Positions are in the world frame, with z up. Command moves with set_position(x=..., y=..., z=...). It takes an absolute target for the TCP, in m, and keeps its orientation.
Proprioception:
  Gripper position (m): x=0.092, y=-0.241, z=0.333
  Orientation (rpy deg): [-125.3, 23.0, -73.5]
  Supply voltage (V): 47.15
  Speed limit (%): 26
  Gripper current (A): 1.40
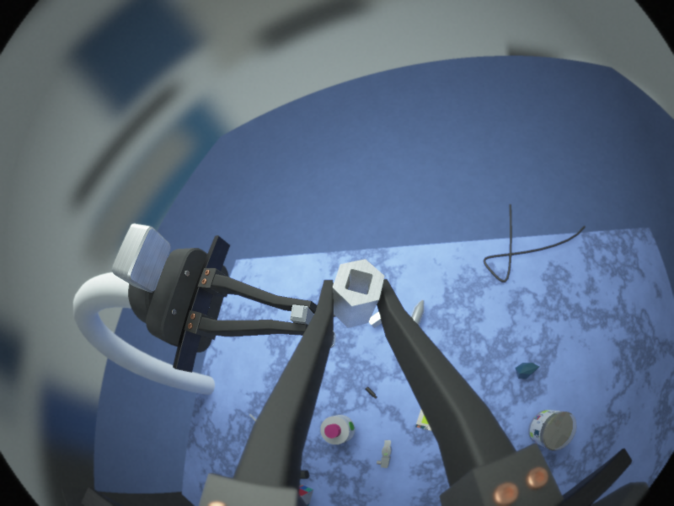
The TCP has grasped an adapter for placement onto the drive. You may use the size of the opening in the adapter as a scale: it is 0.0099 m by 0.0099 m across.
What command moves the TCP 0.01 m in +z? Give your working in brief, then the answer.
Now at x=0.092, y=-0.241, z=0.333
Move by x=0.000, y=0.000, z=0.010
x: 0.092 + 0.000 = 0.092
y: -0.241 + 0.000 = -0.241
z: 0.333 + 0.010 = 0.343
Final answer: set_position(x=0.092, y=-0.241, z=0.343)
